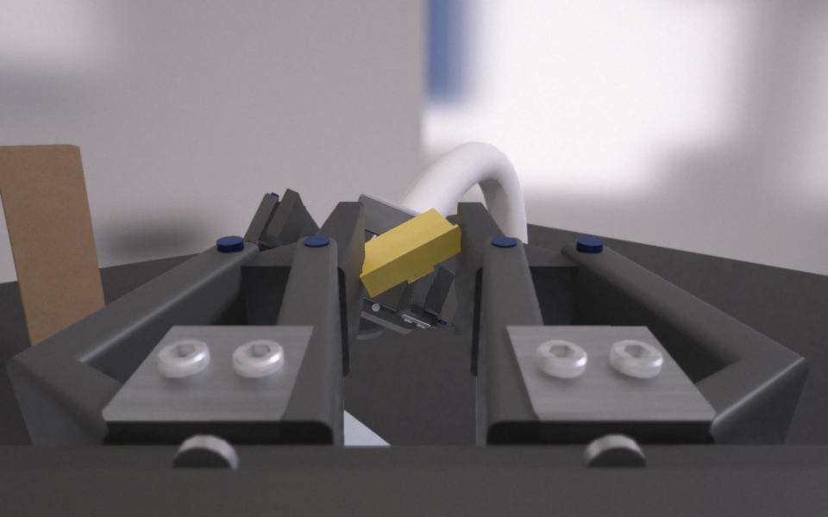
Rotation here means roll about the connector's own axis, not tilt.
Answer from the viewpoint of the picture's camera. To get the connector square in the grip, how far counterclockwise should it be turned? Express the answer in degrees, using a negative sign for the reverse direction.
-26.7
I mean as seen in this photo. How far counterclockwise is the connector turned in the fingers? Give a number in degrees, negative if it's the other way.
+26.7
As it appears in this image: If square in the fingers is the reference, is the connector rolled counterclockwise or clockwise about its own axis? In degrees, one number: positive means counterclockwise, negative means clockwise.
+26.7
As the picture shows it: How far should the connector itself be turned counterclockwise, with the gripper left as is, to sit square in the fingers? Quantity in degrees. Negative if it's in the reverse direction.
-26.7
